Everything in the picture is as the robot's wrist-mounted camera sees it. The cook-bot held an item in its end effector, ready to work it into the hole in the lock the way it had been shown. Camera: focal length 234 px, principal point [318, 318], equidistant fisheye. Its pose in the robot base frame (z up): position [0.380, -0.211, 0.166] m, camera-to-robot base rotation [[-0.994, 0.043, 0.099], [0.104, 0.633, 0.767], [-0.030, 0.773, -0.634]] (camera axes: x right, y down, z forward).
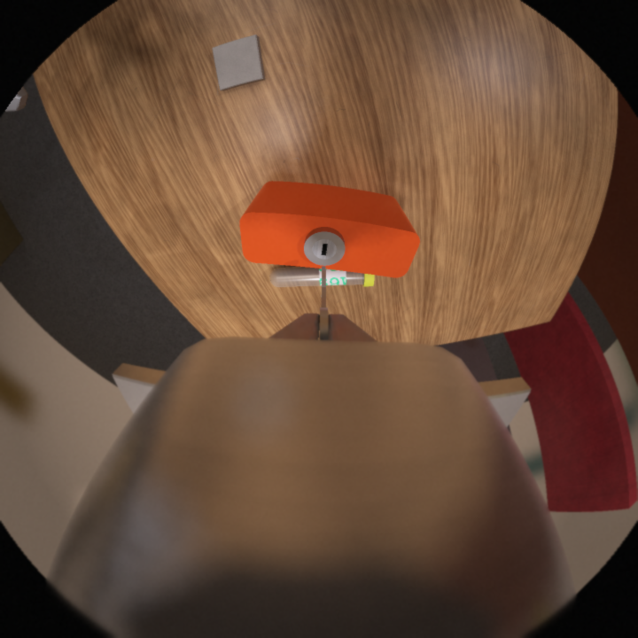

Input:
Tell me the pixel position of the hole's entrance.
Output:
[324, 249]
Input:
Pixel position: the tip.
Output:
[323, 267]
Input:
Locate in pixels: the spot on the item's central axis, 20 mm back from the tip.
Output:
[323, 296]
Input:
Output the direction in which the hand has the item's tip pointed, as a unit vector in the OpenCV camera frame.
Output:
[0.02, -0.77, 0.63]
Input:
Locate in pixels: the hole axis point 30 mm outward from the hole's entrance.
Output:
[323, 287]
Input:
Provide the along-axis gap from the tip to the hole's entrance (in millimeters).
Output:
14.0
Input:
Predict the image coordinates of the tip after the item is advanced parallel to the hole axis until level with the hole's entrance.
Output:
[324, 251]
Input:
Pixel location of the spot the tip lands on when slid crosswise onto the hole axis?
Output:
[324, 265]
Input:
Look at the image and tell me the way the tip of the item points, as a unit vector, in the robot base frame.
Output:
[0.01, 0.00, -1.00]
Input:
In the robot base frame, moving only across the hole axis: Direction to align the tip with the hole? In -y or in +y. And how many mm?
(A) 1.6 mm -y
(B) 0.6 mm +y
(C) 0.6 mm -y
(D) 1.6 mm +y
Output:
A
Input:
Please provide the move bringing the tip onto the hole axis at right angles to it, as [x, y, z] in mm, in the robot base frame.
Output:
[-0.3, -1.6, 0.0]
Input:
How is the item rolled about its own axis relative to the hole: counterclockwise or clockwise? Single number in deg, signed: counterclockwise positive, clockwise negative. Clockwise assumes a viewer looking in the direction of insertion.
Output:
5.9
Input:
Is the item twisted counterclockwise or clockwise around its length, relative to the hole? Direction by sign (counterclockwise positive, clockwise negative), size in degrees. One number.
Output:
5.9
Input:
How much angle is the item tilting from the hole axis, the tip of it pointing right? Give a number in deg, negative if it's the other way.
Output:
-0.7
